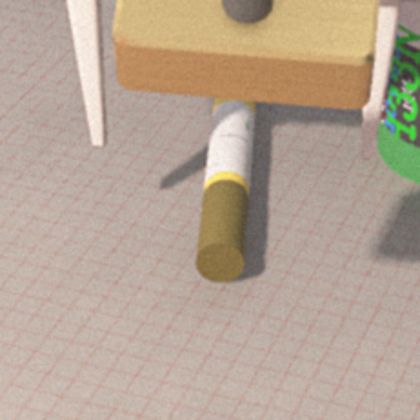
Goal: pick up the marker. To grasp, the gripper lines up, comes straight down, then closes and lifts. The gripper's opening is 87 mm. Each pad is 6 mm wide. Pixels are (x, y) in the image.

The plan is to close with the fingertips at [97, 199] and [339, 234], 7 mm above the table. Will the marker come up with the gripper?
Yes.
